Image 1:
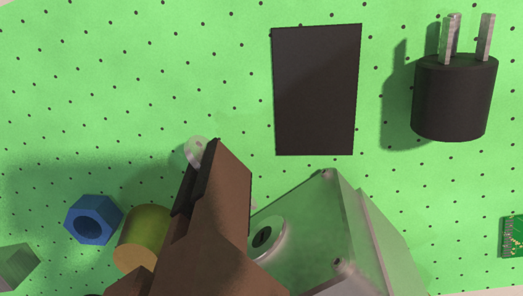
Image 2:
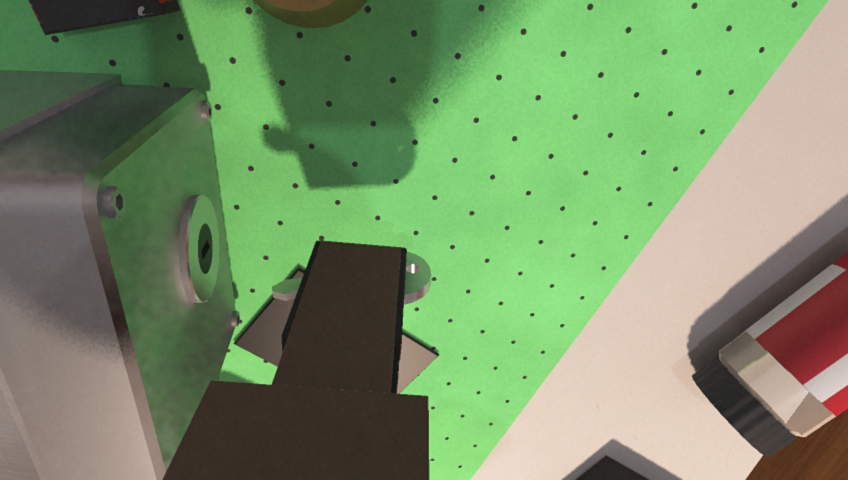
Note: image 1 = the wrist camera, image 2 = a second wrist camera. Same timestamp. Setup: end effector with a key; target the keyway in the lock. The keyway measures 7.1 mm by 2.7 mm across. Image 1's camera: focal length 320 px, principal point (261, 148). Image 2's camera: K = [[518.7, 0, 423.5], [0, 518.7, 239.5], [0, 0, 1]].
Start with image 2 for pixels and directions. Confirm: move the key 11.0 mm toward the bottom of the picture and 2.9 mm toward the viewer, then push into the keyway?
No. That move goes the wrong way. Swing the key's back end 6.6° toward the bottom of the picture and 5.2° toward the viewer, pivoting on its leading end. Turn it 2.2° clockwise, as seen from its back end. Move the key 11.0 mm toward the top of the picture and 2.9 mm toward the viewer. Then slide it straight in.
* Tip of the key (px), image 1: (255, 207)
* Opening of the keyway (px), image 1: (261, 236)
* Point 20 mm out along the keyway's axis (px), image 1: (232, 209)
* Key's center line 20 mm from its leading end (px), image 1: (224, 174)
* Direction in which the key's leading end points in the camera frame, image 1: [0.68, 0.73, 0.13]
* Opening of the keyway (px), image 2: (205, 248)
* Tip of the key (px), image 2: (272, 292)
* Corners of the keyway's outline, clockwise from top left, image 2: (208, 237), (209, 246), (202, 260), (200, 250)
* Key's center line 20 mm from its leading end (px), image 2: (351, 281)
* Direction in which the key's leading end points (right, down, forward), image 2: [-0.97, 0.12, -0.22]
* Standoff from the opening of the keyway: 15.6 mm
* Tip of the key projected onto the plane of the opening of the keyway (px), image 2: (208, 293)
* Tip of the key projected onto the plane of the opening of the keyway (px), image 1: (279, 230)

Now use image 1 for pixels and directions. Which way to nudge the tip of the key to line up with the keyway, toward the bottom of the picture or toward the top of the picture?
Down

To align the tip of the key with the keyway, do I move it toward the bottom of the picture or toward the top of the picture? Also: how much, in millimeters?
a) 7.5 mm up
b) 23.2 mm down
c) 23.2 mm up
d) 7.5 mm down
d

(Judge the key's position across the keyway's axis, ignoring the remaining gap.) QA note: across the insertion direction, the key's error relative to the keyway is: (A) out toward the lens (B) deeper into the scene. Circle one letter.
A

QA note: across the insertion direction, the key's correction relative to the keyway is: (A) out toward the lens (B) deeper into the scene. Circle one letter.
B
